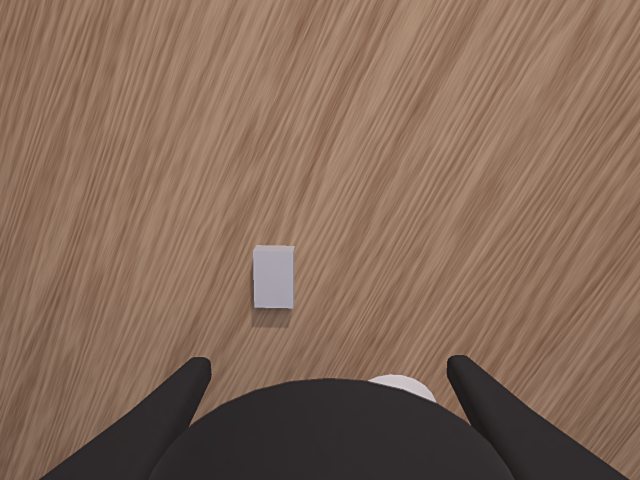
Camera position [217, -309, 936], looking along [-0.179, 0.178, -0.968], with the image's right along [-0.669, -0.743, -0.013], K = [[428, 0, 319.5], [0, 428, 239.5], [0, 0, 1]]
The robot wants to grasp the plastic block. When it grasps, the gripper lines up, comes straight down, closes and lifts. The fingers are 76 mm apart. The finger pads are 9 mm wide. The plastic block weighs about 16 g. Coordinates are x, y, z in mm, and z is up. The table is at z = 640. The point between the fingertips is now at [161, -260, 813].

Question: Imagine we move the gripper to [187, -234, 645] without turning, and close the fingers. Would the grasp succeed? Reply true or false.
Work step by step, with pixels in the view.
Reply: Open fingertips: [219, 235] and [327, 234]
Their height above the table: 5 mm
Way in: clear.
Between the pads: nothing. They close 4 mm to the side of it.
Answer: false

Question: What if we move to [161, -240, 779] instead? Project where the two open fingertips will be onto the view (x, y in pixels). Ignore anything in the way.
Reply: [198, 352] and [383, 350]

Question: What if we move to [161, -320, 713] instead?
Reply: [340, 197] and [485, 195]

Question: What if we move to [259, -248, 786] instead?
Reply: [5, 159] and [221, 155]

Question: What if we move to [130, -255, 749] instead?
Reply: [283, 345] and [440, 344]
